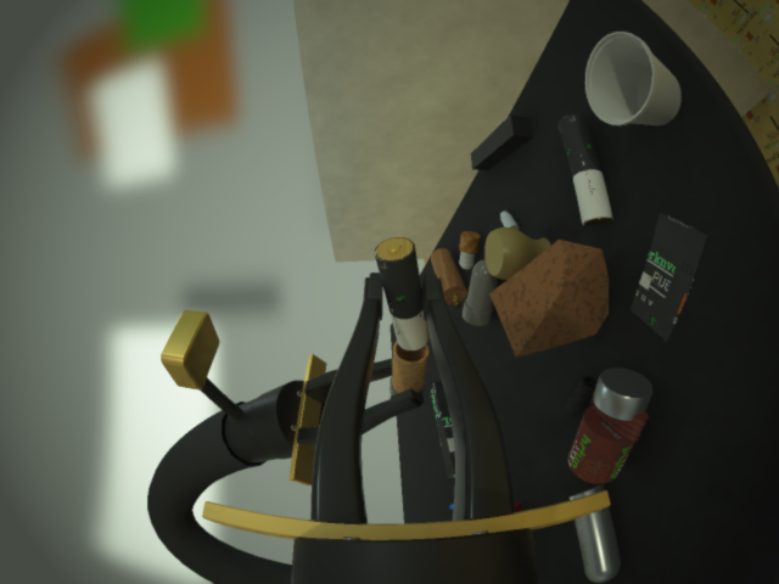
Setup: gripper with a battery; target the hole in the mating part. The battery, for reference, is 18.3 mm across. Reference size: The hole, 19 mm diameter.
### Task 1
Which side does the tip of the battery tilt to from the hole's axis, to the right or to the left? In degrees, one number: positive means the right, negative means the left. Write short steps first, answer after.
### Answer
Tip at (412, 338)
50 mm back along its center line: (399, 273)
If it were straight, that would be at (419, 271)
The difference has a component of 19.3 px to the left
At about 2.12 px/mm, that's 19.3 / 2.12 = 9.1 mm
Its back end leans asin(9.1 / 50) = 10° that way, so its tip points to the right
Answer: +10

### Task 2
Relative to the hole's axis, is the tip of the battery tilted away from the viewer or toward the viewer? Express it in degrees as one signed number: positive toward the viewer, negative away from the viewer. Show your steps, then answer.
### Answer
Tip at (412, 338)
50 mm back along its center line: (399, 273)
If it were straight, that would be at (419, 271)
The difference has a component of 3.1 px toward the viewer
At about 1.33 px/mm, that's 3.1 / 1.33 = 2.3 mm
Its back end leans asin(2.3 / 50) = 3° that way, so its tip points away from the viewer
Answer: -3

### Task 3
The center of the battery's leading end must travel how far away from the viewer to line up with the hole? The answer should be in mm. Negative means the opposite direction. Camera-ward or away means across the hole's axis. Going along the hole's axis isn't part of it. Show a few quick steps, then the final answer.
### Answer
Tip at (412, 338), hole at (411, 349)
Gap along the axis ≈ 14.0 mm
Pushed straight in, it lands at (411, 352)
Its miss has a component of 3.1 px toward the viewer
Scale that way ≈ 1.29 px/mm
Offset = 3.1 / 1.29 = 2.4 mm
Answer: +2.4
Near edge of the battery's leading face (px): (411, 351)
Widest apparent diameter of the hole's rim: 31 px
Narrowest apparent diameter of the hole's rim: 24 px
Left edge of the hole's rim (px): (395, 347)
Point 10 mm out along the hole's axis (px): (412, 339)
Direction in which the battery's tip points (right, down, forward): [0.18, 0.71, 0.68]
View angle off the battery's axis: 38°
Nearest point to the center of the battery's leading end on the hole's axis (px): (412, 334)
